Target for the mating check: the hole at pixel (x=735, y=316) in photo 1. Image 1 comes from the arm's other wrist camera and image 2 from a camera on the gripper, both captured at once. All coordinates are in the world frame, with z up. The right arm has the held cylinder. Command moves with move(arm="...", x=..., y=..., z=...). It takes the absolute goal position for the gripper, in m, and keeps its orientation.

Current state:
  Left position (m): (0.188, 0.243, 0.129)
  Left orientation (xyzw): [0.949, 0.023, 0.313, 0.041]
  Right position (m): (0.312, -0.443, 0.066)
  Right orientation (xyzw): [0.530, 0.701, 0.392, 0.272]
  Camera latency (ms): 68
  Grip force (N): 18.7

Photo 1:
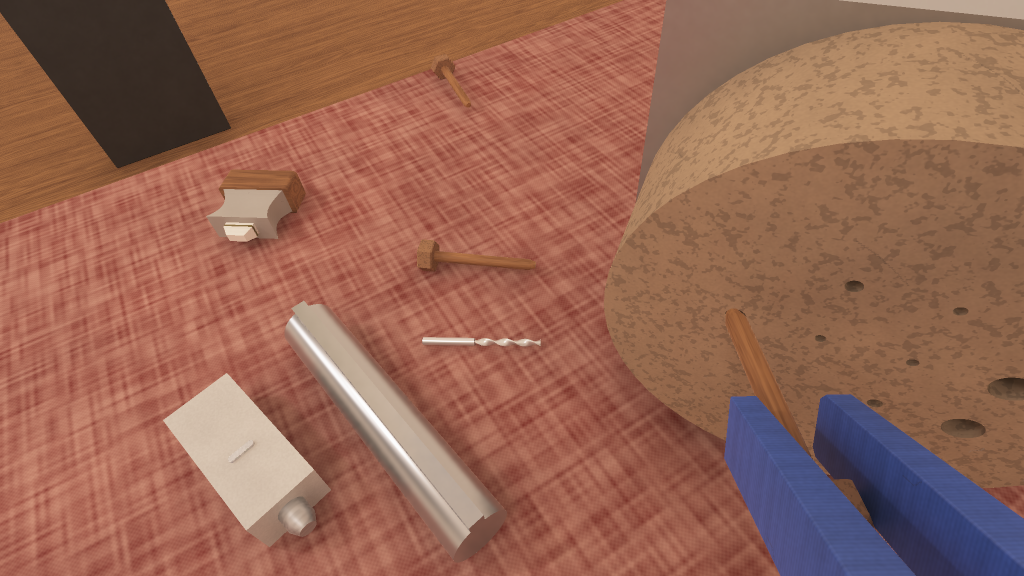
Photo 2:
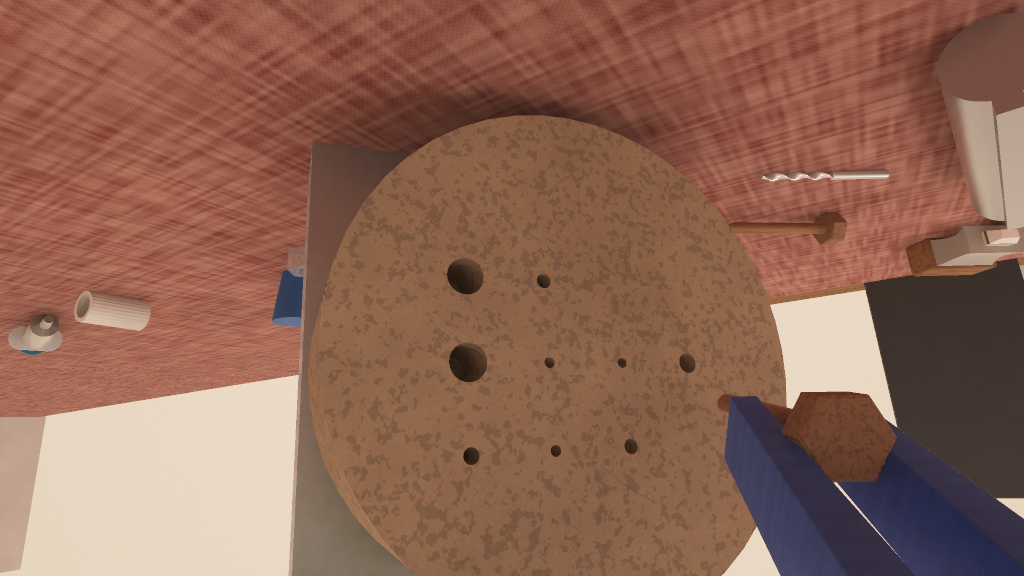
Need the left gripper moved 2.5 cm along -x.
move(arm="left", x=0.163, y=0.243, z=0.129)
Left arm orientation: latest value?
[0.949, 0.023, 0.313, 0.041]
